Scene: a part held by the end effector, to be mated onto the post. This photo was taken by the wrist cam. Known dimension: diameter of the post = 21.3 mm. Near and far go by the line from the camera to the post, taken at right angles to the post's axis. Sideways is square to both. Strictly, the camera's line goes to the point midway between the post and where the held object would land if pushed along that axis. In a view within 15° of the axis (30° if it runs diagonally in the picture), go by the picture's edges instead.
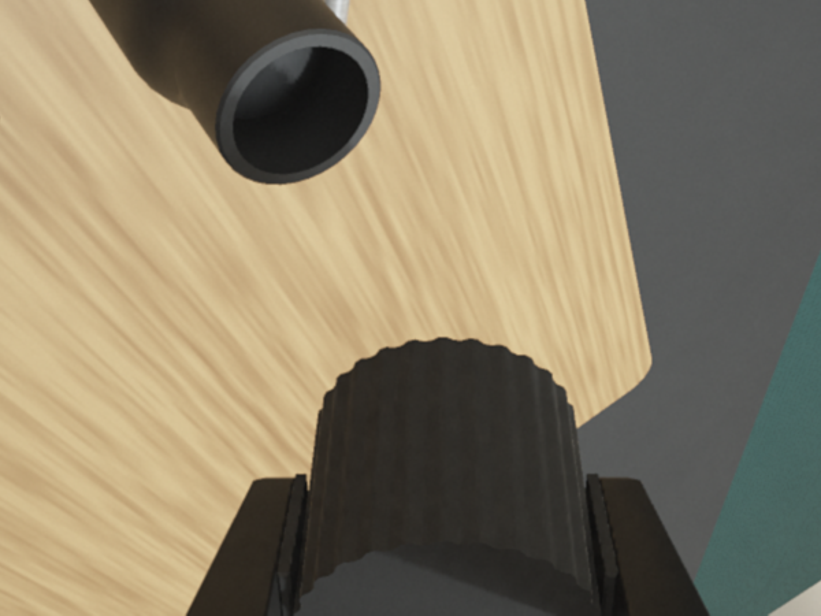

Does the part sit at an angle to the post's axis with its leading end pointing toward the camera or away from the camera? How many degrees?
away, 19 degrees
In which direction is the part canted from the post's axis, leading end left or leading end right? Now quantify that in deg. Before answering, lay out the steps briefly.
Leading end at (446, 430)
20 mm back along its center line: (447, 589)
If it were straight, that would be at (550, 575)
The difference has a component of 87.8 px left
At about 10.35 px/mm, that's 87.8 / 10.35 = 8.5 mm
Its back end leans asin(8.5 / 20) = 25° that way, so its leading end points right
So: right, 25 degrees
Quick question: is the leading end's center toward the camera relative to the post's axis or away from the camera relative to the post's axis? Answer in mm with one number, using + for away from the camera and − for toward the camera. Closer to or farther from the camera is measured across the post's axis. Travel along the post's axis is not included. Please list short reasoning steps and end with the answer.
Leading end at (446, 430), post at (302, 112)
Gap along the axis ≈ 35.1 mm
Pushed straight on, it lands at (307, 236)
Its miss has a component of 101.7 px away from the camera
Scale that way ≈ 5.76 px/mm
Offset = 101.7 / 5.76 = 17.7 mm
So: 17.7
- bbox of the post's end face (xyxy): [220, 34, 379, 184]
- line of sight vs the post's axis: 43 degrees
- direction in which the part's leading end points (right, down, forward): [0.00, -0.65, 0.76]
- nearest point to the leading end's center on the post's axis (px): (459, 308)
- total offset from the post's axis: 19.6 mm
